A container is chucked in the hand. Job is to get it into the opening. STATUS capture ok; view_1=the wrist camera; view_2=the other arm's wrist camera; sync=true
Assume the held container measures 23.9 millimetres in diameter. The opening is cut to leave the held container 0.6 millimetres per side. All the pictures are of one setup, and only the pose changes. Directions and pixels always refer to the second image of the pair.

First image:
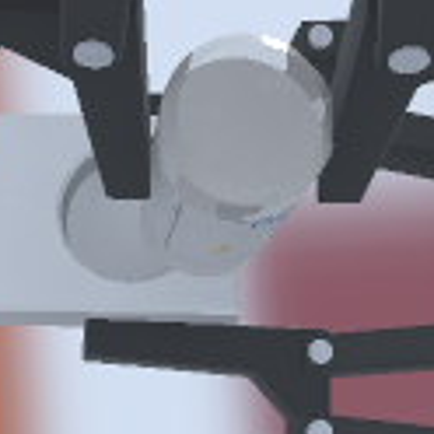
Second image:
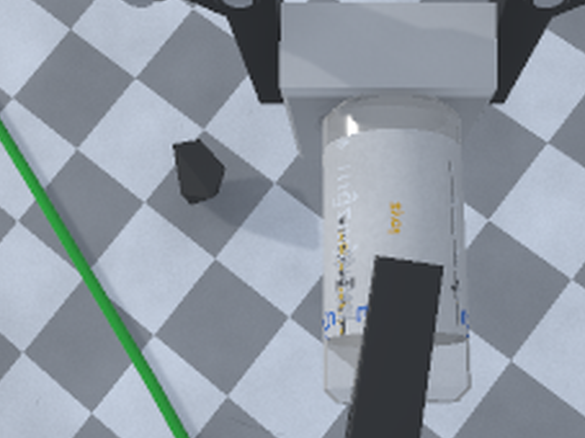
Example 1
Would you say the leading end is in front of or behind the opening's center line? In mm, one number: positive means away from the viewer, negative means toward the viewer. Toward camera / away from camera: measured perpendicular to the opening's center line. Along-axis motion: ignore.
-13.2

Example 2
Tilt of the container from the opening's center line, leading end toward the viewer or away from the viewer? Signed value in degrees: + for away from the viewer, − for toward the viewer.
7
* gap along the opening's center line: 1.5 mm

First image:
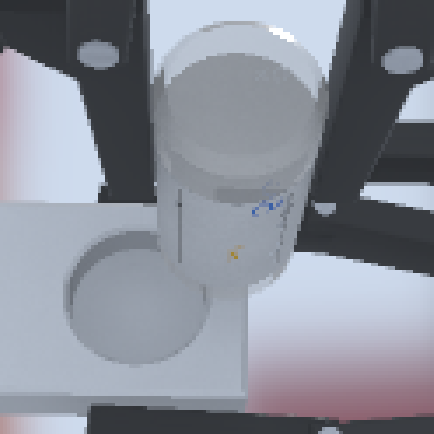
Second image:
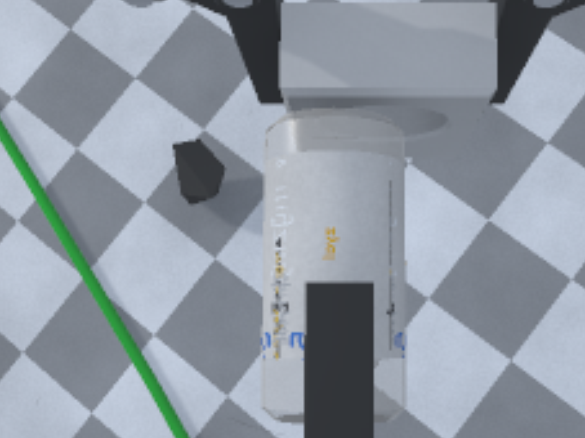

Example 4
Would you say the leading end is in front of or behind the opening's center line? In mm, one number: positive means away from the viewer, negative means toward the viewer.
-15.8

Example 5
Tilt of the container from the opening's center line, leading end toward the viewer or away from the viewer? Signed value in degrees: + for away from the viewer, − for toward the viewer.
0
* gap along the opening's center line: 4.0 mm

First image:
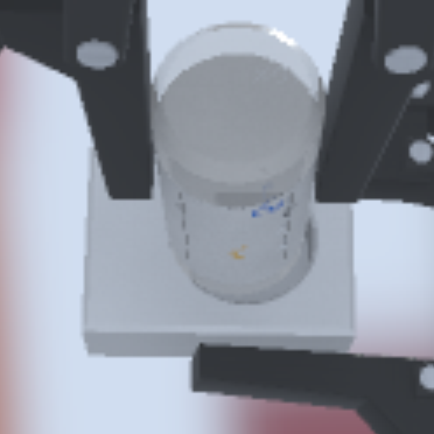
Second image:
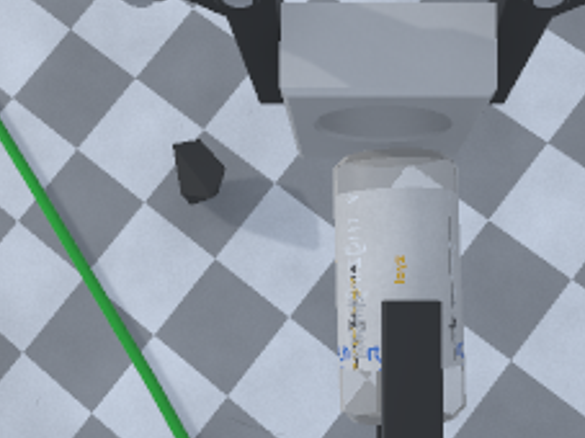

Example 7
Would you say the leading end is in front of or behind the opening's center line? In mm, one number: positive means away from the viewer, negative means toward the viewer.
2.2

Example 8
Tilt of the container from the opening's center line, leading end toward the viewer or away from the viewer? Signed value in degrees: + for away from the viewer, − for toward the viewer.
-3
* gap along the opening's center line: 5.9 mm

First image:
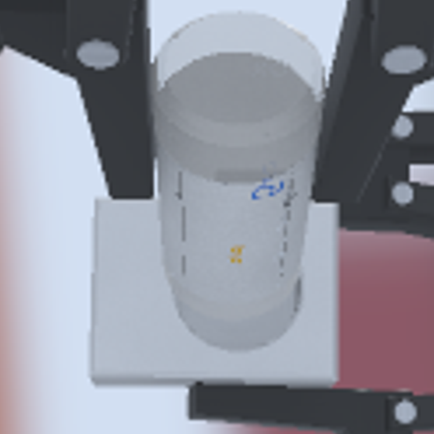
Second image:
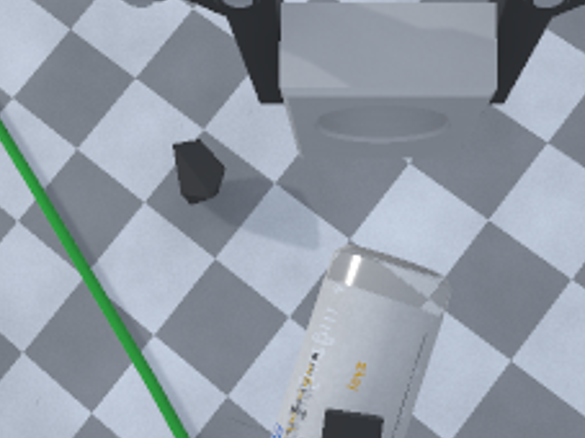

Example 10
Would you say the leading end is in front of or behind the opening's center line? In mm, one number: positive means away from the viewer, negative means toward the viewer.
2.9

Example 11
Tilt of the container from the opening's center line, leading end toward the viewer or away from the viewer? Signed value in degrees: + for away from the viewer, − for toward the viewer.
-1
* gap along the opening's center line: 26.0 mm

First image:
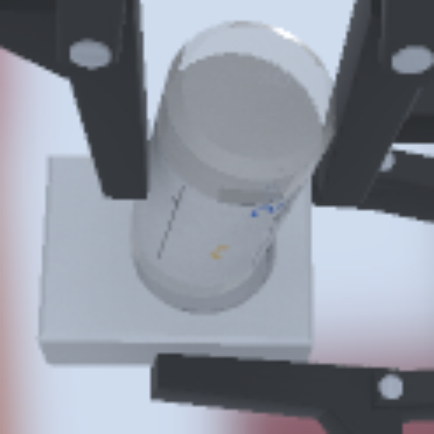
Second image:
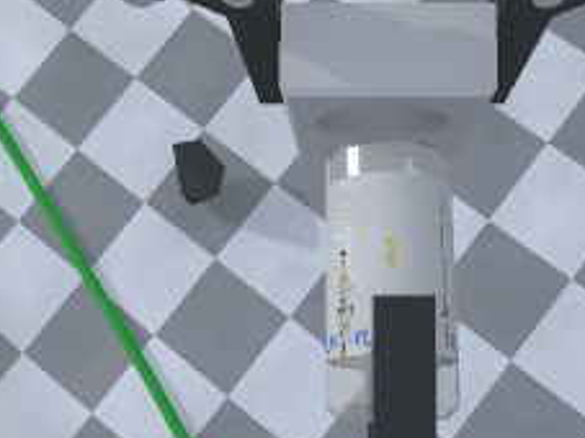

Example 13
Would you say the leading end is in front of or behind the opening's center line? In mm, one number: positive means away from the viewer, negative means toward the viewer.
1.7

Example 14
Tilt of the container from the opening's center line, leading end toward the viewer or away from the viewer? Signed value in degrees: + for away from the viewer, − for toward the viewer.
9
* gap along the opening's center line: 5.7 mm
